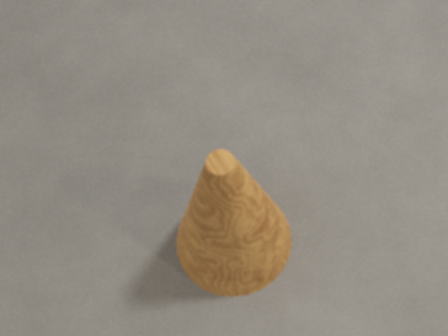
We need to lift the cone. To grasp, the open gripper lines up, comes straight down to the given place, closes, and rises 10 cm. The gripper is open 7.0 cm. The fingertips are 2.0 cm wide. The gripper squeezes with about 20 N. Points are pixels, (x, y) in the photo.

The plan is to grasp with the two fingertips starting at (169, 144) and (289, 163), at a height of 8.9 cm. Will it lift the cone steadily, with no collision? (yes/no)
no
